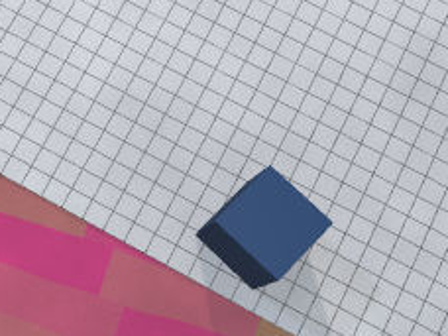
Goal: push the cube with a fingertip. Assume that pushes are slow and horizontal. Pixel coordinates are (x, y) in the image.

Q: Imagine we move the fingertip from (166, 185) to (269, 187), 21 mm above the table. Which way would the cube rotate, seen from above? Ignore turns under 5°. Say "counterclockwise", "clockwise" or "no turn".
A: clockwise
